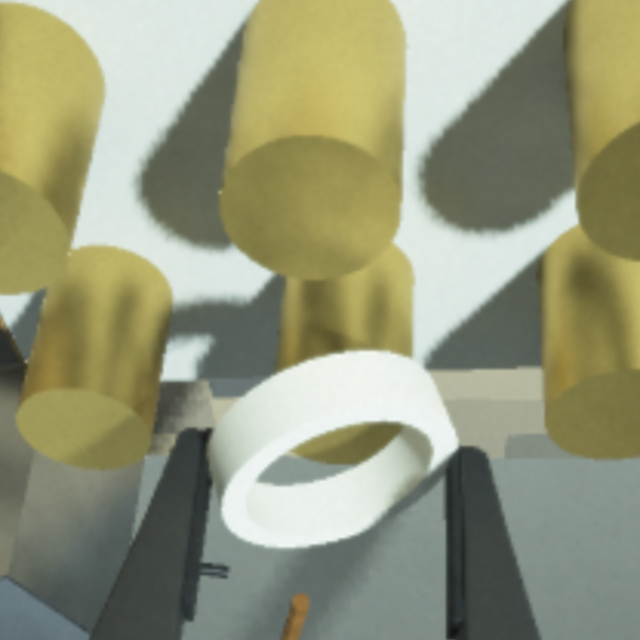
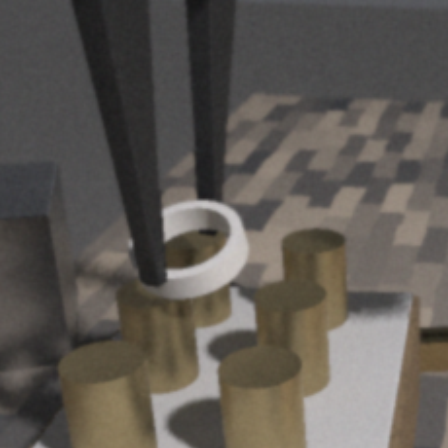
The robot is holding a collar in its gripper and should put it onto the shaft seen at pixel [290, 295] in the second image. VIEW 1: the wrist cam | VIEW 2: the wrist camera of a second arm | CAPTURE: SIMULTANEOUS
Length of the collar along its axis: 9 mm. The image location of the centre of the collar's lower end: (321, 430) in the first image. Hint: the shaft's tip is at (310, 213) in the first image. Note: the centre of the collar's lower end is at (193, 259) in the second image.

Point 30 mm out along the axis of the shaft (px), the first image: (293, 409)
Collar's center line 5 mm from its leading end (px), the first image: (331, 459)
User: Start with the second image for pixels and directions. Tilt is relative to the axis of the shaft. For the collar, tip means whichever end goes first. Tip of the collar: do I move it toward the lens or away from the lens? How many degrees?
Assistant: Toward the lens, 18°
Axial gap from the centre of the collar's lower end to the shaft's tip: 10.9 mm
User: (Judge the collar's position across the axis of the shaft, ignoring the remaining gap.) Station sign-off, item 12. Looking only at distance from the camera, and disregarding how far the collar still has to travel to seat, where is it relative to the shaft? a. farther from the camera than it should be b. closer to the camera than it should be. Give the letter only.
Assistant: a
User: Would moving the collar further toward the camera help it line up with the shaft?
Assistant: Yes
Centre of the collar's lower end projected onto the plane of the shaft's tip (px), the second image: (196, 290)
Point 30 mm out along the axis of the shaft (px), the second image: (285, 205)
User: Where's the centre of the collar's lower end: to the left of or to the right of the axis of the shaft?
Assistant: Left
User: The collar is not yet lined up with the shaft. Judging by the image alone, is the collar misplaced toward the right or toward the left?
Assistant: Toward the left
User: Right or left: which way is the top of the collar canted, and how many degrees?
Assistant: Left, 10 degrees
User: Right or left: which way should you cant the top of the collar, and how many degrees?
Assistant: Right, 10 degrees
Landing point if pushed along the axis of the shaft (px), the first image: (325, 371)
